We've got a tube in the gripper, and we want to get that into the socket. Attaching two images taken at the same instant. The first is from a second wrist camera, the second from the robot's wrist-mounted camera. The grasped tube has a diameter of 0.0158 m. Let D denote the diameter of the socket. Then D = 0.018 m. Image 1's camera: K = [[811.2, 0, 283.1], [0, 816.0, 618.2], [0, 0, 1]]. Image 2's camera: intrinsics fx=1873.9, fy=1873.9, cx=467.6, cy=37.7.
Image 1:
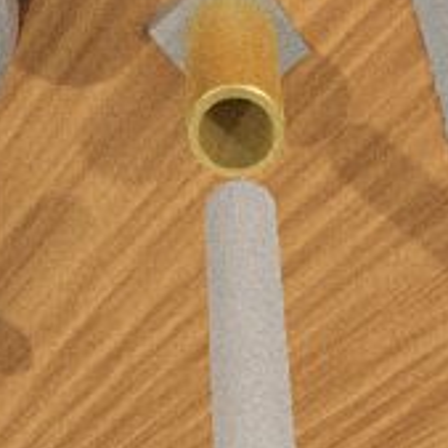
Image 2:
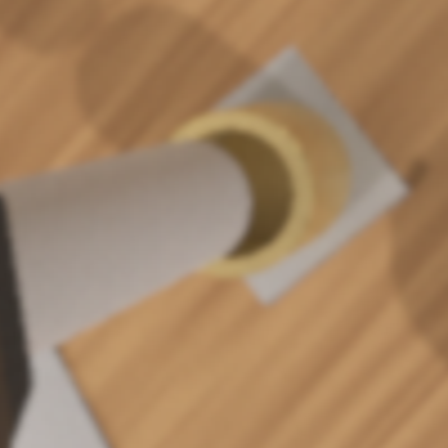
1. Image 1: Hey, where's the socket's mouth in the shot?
(236, 135)
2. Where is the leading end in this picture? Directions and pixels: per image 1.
(240, 211)
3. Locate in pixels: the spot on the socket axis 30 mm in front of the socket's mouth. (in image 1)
(241, 229)
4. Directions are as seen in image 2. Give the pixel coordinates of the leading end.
(188, 202)
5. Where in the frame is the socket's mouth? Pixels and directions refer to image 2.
(230, 193)
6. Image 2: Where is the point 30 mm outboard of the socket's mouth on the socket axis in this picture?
(175, 215)
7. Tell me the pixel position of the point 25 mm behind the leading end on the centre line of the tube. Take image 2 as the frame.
(133, 223)
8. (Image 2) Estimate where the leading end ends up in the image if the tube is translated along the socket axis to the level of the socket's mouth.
(230, 187)
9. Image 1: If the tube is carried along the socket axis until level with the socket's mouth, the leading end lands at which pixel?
(236, 138)
